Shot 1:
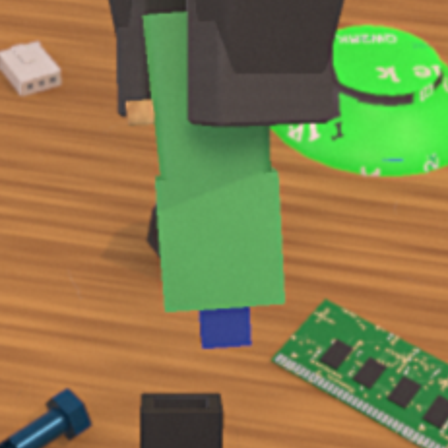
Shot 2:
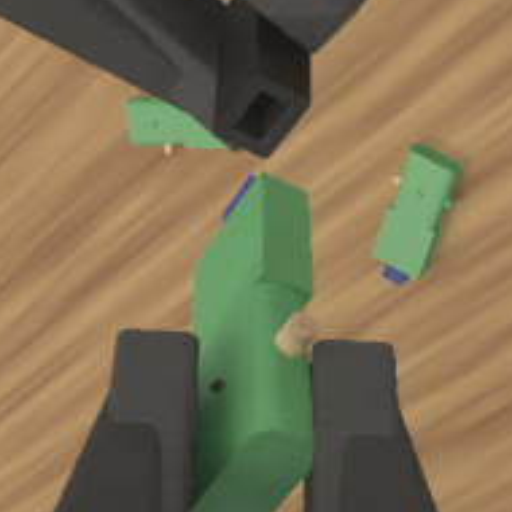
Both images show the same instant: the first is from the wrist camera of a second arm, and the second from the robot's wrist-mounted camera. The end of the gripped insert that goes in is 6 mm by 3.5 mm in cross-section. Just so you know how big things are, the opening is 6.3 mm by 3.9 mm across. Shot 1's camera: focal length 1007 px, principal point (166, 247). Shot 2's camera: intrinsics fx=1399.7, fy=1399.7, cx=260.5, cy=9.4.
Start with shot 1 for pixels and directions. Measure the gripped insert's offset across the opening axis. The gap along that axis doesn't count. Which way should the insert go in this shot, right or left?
It should go left.
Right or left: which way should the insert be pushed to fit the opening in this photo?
It should be pushed to the left.
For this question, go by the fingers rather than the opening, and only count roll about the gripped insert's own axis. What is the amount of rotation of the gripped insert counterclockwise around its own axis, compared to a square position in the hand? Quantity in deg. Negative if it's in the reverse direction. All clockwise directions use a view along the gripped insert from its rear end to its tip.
-28
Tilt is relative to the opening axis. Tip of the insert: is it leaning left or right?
Right.
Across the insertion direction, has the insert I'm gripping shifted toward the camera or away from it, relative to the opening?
It has shifted away from the camera.
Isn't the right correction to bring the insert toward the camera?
Yes
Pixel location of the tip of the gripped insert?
(225, 343)
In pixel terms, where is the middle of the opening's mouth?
(181, 402)
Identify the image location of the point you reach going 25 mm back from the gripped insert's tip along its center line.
(212, 136)
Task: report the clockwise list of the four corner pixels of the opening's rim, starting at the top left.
(155, 397), (206, 397), (208, 408), (154, 408)
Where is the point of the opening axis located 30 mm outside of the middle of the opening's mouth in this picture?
(182, 152)
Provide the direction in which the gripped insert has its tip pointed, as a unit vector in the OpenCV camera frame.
[0.07, 0.98, 0.18]
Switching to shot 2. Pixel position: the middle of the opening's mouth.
(261, 118)
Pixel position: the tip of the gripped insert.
(250, 197)
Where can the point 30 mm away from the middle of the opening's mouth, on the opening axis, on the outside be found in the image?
(253, 321)
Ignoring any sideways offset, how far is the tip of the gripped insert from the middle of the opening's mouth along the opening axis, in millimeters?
7 mm
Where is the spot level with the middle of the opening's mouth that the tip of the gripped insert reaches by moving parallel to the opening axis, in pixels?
(252, 157)
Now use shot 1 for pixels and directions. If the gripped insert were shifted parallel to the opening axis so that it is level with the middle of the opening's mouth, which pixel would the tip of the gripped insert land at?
(225, 396)
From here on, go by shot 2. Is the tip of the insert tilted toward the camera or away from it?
away
